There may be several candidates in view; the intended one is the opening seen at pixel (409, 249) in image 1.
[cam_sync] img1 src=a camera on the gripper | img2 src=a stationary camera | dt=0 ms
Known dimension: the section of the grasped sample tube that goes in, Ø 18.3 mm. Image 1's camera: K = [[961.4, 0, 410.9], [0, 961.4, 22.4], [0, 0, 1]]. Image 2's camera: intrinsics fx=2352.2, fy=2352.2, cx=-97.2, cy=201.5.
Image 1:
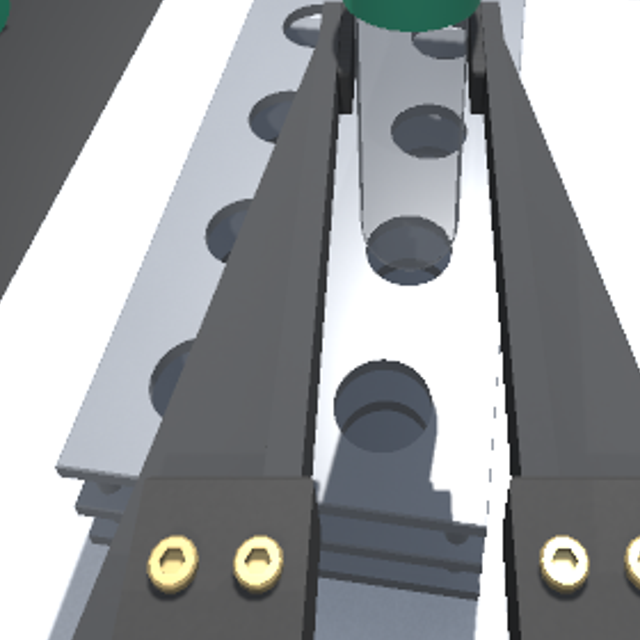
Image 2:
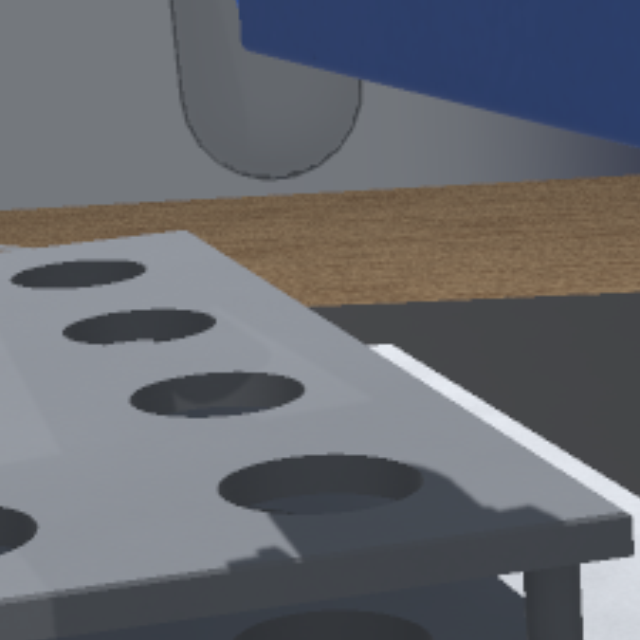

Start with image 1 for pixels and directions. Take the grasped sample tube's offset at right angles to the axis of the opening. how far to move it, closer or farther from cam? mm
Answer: farther, 21.3 mm

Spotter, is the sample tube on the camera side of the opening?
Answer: Yes

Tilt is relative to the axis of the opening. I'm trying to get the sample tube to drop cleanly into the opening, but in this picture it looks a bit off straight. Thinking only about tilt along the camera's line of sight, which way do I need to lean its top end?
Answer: Toward the camera

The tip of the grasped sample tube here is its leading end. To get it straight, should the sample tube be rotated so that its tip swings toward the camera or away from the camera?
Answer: Away from the camera

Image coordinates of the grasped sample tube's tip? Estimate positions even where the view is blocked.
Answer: [409, 253]

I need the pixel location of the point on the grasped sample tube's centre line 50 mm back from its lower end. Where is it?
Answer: [411, 39]

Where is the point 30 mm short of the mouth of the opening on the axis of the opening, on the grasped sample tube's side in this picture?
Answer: [409, 159]

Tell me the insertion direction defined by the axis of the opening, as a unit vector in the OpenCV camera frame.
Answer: [0.00, 0.77, 0.64]

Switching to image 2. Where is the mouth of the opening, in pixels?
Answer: [216, 393]

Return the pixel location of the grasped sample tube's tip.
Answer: [280, 178]

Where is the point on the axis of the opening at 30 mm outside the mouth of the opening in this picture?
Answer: [195, 127]

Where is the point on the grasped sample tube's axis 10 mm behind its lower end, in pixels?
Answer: [269, 79]

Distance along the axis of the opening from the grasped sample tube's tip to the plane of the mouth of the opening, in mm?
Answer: 27.0 mm

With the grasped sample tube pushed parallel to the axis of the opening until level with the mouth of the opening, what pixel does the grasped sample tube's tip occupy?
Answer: [298, 437]

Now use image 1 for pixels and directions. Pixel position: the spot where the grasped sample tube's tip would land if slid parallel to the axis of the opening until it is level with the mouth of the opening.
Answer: [409, 333]
